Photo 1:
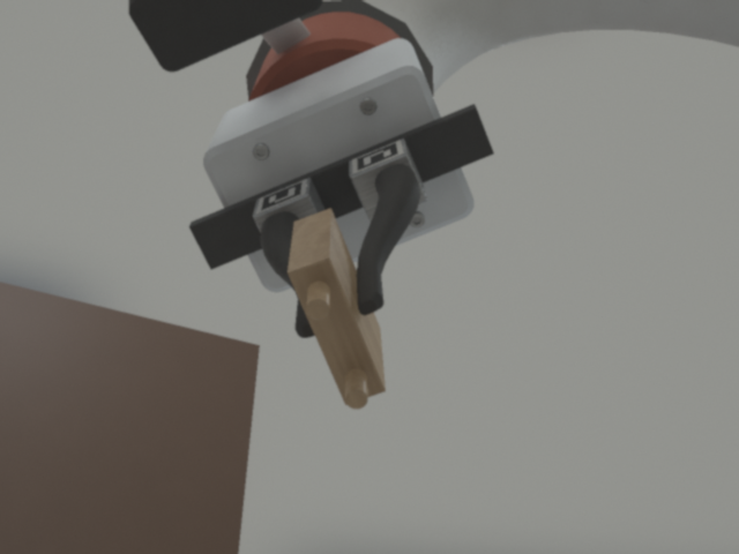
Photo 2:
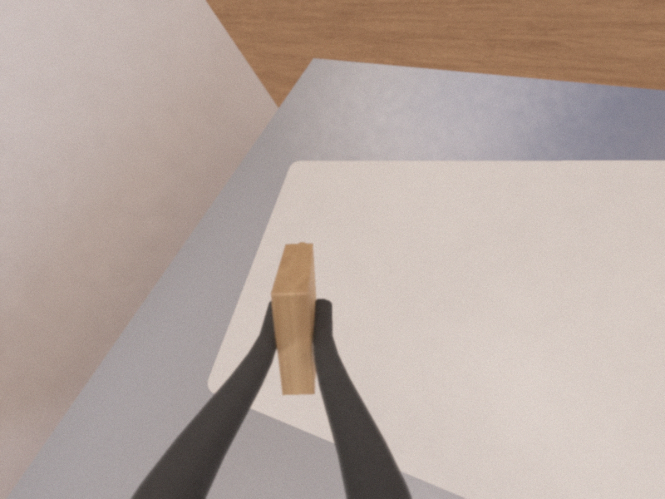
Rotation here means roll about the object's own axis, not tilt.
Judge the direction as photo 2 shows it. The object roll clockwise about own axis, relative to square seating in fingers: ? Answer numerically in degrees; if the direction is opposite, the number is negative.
-2
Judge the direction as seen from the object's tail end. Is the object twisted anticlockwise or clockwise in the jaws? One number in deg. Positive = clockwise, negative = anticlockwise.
-2
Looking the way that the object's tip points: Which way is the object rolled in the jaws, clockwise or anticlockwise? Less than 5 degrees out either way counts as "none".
none
